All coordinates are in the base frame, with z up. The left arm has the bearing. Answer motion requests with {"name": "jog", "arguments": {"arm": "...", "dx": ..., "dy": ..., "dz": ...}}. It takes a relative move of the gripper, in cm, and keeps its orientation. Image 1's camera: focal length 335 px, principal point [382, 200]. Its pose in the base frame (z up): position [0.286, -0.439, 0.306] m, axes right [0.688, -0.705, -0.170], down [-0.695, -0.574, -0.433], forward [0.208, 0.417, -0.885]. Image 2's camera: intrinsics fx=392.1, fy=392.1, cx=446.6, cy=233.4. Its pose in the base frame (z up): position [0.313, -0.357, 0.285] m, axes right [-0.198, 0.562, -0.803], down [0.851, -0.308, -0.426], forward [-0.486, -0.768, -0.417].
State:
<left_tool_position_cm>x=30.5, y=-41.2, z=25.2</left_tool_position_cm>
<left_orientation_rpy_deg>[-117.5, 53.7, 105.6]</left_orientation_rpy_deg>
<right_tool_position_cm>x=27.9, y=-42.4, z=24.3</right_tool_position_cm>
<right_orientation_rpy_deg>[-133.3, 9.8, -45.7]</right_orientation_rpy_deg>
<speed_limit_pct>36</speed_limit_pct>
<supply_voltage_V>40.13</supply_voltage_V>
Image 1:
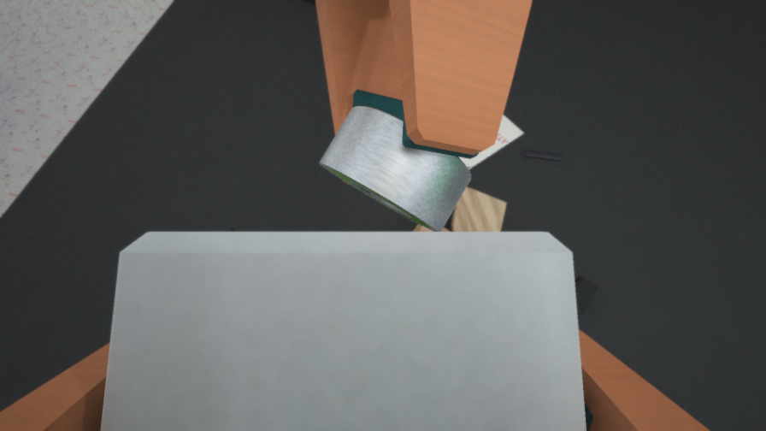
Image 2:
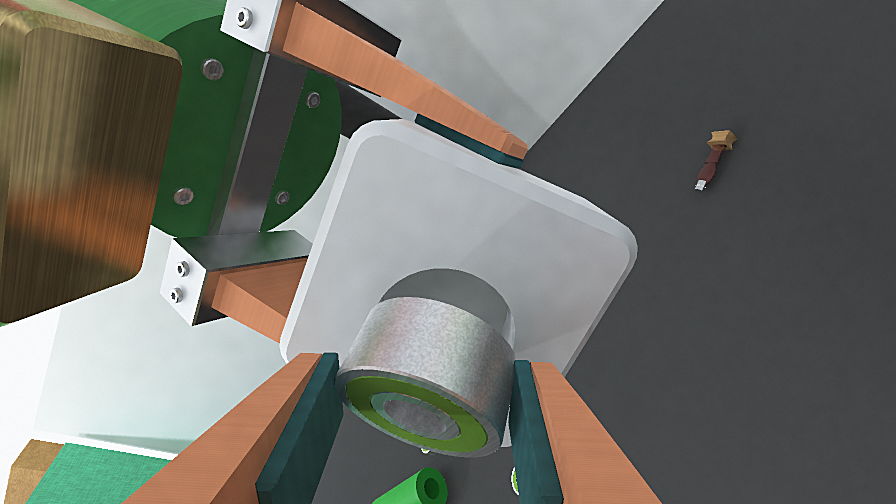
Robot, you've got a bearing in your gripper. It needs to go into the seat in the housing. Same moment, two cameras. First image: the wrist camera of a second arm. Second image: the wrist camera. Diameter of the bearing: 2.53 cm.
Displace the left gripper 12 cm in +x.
{"name": "jog", "arguments": {"arm": "left", "dx": 12.0, "dy": 0.0, "dz": 0.0}}
